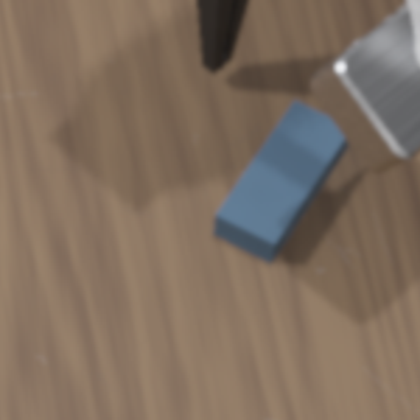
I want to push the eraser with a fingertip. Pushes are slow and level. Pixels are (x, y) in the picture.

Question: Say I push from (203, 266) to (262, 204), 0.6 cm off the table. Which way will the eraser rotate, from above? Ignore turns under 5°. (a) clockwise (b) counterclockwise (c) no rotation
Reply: c
